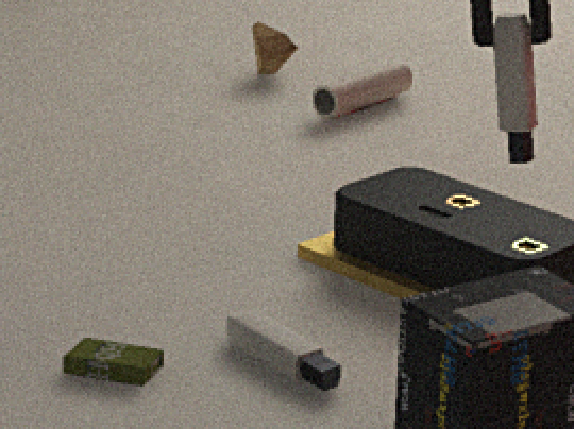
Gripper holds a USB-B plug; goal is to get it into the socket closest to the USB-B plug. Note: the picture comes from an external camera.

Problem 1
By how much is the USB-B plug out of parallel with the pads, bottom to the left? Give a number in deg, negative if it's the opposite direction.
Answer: 0
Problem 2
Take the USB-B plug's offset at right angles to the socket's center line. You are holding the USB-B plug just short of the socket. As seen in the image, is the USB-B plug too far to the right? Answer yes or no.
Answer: No
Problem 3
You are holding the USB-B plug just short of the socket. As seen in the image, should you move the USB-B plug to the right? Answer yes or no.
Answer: Yes
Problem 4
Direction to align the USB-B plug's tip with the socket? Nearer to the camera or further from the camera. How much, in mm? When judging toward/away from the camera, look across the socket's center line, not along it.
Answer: 0.9 mm nearer
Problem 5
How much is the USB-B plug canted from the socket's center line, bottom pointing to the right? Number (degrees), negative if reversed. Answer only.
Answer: 7
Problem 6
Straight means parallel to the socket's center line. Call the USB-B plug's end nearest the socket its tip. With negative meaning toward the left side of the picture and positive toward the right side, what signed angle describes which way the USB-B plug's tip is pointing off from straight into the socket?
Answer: +7°
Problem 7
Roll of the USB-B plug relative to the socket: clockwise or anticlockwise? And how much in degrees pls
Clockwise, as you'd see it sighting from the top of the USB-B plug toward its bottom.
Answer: Unclear from this view: probably between 3 degrees clockwise and 41 degrees anticlockwise. I'd look again from closer, or from another side.
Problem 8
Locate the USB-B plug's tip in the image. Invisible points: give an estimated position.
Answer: [520, 161]
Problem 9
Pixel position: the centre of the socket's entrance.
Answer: [528, 246]
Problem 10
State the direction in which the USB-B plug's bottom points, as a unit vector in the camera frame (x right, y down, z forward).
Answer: [0.06, 0.99, 0.13]
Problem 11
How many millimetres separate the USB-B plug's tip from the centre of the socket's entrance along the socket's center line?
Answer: 31.4 mm
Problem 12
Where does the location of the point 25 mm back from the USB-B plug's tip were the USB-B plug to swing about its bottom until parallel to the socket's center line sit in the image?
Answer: [524, 94]
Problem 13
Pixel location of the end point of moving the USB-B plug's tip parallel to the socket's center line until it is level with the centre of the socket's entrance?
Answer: [515, 244]
